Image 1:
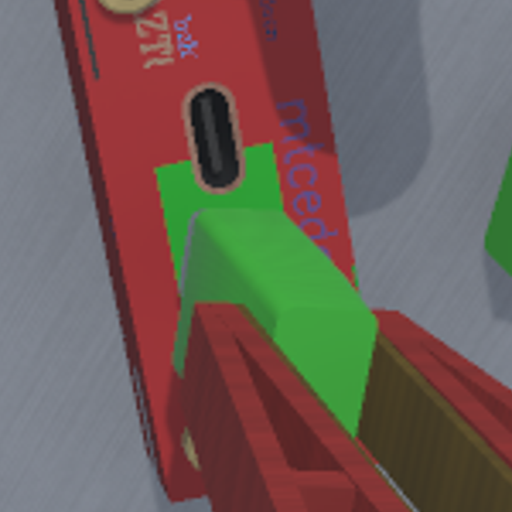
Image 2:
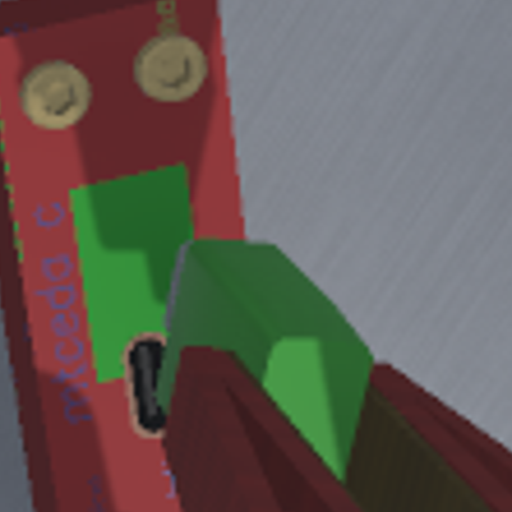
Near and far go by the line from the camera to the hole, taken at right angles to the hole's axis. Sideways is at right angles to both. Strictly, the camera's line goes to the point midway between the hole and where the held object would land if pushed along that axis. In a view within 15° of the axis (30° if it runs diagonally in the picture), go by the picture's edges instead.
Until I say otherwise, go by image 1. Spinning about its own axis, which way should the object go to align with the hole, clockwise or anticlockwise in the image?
It should go anticlockwise.

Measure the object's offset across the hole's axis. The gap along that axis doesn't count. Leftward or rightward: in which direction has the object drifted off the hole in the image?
Leftward

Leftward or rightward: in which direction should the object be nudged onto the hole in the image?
Rightward

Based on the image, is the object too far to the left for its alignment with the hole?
Yes

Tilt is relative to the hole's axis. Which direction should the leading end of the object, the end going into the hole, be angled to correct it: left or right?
right

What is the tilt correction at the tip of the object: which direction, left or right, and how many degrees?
Right, 4°

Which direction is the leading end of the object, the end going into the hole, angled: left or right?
left

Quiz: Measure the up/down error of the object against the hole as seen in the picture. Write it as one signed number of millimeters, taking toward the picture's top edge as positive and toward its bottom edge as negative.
-9.6 mm

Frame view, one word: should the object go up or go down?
up
